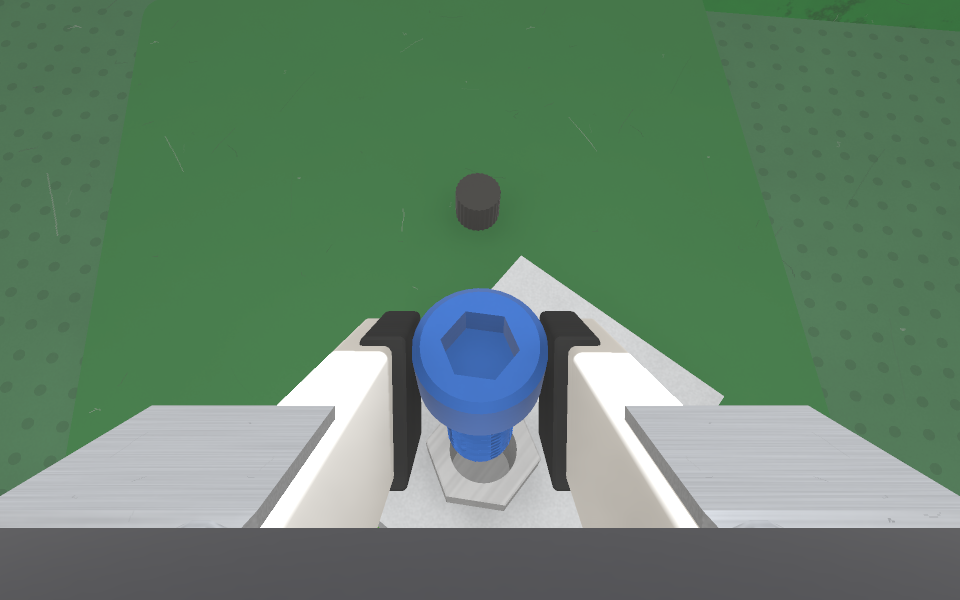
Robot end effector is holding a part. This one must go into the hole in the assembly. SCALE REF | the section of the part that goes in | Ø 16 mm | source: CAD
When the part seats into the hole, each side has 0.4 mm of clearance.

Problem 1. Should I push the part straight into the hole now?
Not yet. Swing the part's upper end 2° down in the image, pivoting on its tip. Move the part 0.9 mm right and 3.7 mm down in the image. Then guide it straight in.
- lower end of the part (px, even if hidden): (480, 431)
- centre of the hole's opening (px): (483, 449)
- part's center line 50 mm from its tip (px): (480, 352)
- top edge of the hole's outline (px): (483, 416)
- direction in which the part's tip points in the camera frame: [0.00, 0.46, 0.89]
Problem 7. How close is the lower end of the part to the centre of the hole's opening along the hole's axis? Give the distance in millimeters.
Hard to tell when looking along the axis: probably 0 to 16 mm. A side view would help.
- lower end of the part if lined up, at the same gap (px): (483, 446)
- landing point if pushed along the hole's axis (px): (479, 434)
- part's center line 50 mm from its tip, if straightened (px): (487, 361)
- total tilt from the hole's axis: 3°
